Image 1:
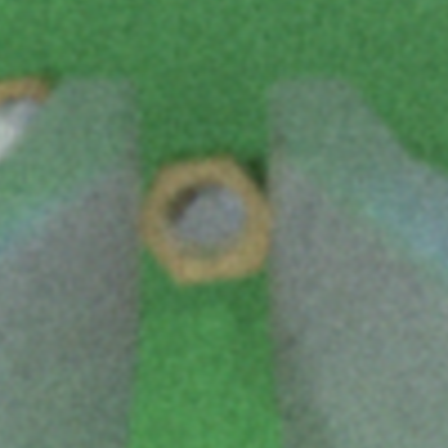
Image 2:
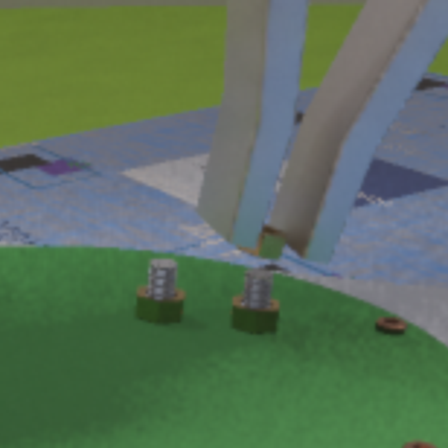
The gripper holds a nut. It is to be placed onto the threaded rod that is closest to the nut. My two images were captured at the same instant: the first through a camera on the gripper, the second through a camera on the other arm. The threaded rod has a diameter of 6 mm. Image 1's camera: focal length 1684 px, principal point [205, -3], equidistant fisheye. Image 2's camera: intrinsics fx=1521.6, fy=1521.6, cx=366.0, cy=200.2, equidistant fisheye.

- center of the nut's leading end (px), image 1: [204, 204]
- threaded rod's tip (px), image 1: [204, 241]
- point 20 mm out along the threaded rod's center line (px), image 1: [148, 315]
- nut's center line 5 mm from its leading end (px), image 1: [204, 221]
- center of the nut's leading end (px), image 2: [257, 251]
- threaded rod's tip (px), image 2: [259, 272]
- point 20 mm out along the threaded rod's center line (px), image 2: [270, 178]
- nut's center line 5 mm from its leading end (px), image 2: [264, 229]
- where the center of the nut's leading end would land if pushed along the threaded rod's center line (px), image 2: [255, 266]
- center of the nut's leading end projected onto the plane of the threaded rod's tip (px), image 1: [212, 195]
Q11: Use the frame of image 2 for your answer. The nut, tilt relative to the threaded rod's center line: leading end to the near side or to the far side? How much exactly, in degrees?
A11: near side, 4 deg
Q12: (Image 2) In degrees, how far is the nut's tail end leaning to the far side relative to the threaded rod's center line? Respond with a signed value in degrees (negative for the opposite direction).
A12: +4
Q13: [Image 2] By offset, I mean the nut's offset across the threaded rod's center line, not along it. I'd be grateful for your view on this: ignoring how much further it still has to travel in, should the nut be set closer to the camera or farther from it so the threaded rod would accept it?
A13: closer
